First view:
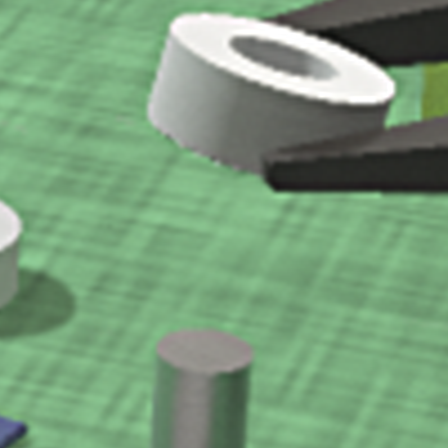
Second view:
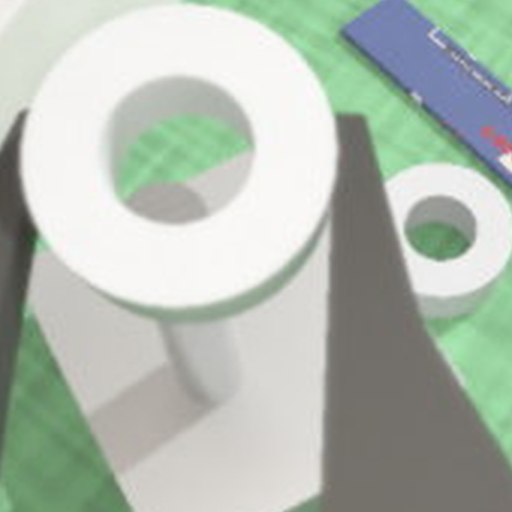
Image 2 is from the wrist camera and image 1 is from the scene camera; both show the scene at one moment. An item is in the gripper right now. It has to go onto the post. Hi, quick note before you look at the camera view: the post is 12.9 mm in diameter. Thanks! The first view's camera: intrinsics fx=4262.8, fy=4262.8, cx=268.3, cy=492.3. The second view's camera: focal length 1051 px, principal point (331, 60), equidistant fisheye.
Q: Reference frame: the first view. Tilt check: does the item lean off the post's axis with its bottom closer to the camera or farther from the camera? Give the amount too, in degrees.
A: 8° closer

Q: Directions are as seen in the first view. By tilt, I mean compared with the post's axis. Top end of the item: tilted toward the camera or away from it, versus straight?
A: Away

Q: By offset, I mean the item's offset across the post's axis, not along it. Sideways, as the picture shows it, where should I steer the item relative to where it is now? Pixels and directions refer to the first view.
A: Further left

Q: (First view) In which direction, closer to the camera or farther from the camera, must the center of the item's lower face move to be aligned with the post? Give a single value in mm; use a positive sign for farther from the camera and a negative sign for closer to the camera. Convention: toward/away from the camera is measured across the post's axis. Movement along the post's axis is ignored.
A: -10.2

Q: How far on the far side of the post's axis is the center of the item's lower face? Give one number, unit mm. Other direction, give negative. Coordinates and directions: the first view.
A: 10.2
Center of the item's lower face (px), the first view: (257, 143)
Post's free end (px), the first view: (205, 350)
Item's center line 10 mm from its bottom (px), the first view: (279, 72)
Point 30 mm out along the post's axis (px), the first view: (222, 142)
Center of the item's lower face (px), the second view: (188, 183)
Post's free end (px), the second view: (161, 223)
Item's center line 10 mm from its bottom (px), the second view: (178, 154)
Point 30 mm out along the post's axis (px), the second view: (121, 96)
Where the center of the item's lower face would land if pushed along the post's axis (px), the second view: (214, 281)
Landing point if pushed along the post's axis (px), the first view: (242, 319)
